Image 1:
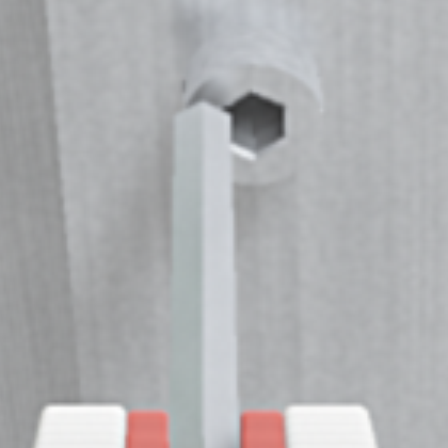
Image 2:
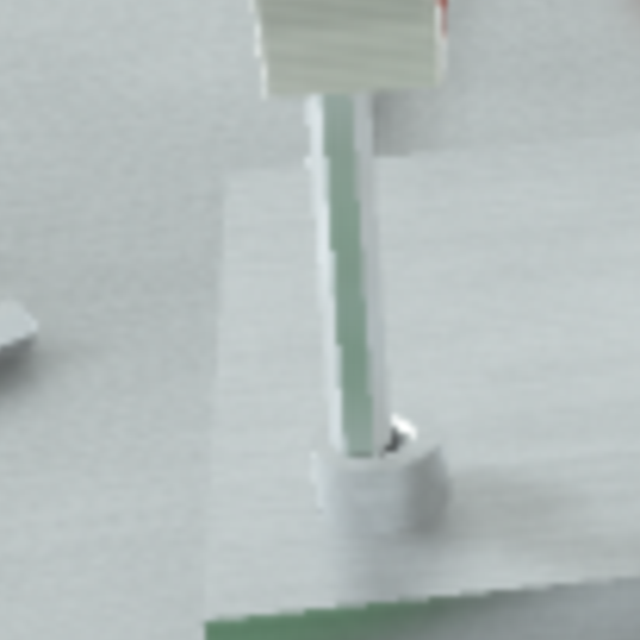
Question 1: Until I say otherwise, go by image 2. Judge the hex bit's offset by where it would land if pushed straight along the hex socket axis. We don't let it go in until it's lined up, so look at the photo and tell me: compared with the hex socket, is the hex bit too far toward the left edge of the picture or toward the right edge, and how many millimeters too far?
Toward the left edge, 1 mm
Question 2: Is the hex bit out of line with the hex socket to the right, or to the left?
left
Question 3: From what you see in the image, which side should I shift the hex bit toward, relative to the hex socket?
The right
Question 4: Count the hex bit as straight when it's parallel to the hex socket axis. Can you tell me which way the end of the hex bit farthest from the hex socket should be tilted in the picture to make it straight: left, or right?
Left
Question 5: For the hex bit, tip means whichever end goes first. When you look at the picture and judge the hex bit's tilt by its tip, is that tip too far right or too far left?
The tip is too far left.
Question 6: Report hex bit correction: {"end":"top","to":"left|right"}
{"end":"top","to":"left"}
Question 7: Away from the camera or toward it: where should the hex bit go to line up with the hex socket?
Away from it
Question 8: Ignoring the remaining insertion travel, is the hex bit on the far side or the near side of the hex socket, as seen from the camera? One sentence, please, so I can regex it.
It is on the near side.
